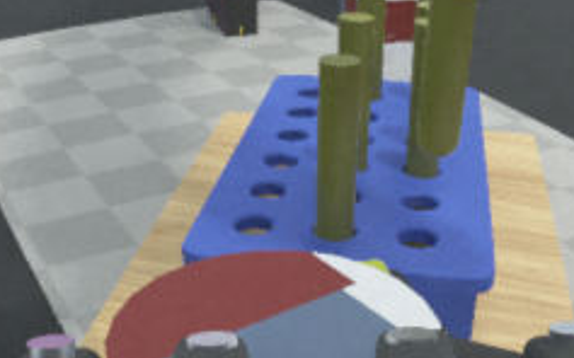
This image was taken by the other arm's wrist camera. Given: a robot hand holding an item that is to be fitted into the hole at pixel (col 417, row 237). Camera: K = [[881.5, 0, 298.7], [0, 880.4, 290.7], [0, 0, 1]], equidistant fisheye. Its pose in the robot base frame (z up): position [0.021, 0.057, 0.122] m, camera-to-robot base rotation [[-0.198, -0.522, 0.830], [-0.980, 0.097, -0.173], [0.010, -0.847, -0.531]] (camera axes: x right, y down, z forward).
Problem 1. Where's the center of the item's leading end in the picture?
(435, 155)

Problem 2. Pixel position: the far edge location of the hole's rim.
(418, 227)

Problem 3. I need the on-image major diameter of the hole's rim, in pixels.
41

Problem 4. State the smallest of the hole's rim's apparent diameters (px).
19

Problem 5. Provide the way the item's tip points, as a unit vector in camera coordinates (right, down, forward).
[-0.04, 0.84, 0.55]

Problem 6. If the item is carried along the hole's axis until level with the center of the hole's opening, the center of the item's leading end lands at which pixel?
(425, 264)

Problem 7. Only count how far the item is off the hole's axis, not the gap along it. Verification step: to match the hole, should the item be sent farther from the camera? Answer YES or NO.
YES

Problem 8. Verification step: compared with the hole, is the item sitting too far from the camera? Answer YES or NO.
NO

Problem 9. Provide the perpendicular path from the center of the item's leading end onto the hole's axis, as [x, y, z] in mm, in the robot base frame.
[11.7, -1.9, 0.0]

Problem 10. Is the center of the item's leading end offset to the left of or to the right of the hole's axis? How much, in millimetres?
2.4 mm right

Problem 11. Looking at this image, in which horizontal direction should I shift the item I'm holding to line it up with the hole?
To the left.

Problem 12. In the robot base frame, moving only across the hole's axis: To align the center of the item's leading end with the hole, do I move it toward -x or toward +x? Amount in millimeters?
11.7 mm +x

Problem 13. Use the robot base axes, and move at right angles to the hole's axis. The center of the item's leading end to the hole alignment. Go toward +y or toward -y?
-y

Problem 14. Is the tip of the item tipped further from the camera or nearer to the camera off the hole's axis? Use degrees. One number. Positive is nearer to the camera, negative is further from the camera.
-1

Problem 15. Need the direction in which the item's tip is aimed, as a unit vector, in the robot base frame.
[0.03, 0.03, -1.00]

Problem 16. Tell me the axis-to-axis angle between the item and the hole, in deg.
2
